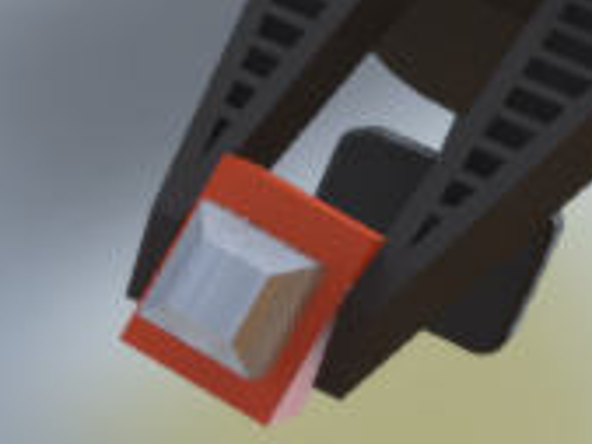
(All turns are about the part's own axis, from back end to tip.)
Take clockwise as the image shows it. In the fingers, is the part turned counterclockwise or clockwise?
Clockwise
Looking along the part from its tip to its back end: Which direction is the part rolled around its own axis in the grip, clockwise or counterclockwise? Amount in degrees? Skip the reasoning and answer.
5 deg clockwise
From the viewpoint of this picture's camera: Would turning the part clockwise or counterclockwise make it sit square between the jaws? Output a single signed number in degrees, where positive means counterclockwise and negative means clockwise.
5
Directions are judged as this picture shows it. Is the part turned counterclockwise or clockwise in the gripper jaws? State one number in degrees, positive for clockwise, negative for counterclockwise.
5
